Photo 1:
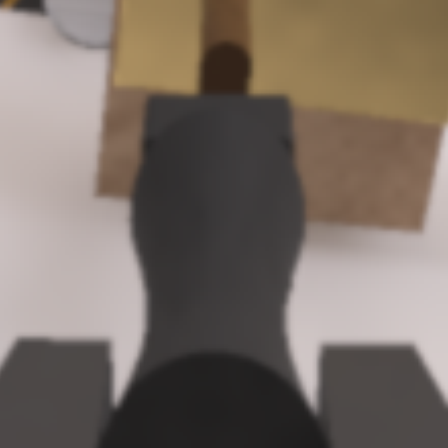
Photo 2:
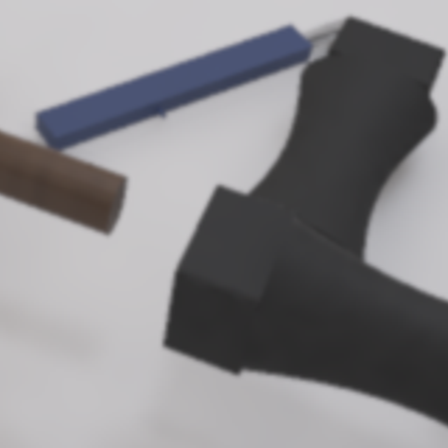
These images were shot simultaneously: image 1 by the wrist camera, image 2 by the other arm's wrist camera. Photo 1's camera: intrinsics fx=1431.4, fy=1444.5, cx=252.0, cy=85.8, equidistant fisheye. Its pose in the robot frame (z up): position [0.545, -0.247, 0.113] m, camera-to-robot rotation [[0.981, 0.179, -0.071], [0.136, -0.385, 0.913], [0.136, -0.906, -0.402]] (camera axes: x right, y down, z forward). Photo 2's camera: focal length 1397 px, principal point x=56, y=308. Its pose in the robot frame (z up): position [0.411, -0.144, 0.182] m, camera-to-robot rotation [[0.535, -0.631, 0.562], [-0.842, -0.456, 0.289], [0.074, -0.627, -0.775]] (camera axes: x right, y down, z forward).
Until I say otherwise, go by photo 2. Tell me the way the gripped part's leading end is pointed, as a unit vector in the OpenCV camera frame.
[-0.91, -0.35, 0.20]
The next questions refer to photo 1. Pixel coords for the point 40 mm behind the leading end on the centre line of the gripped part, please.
x=215, y=374
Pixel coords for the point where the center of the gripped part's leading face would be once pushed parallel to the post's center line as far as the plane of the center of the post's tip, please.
x=219, y=128
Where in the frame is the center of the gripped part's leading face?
x=218, y=171
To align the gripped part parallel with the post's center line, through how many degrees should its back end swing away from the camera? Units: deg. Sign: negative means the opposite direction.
0
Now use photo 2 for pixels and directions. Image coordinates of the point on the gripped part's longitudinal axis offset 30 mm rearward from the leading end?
x=399, y=345
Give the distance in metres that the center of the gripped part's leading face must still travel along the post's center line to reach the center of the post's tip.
0.0113 m
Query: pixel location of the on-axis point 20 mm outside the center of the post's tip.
x=257, y=257
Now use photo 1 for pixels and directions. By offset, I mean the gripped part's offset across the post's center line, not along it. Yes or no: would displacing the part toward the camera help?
Yes
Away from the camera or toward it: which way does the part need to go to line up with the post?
toward
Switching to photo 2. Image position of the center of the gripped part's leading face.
x=188, y=266
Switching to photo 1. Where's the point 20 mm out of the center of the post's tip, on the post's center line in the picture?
x=224, y=154
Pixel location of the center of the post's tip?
x=225, y=78
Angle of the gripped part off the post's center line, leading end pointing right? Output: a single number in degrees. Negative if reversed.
0
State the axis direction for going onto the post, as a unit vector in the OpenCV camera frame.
[-0.01, -0.41, 0.91]
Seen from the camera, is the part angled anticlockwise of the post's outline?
Yes
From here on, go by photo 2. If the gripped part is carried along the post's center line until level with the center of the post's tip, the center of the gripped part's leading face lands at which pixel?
x=112, y=238
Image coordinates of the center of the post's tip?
x=117, y=206
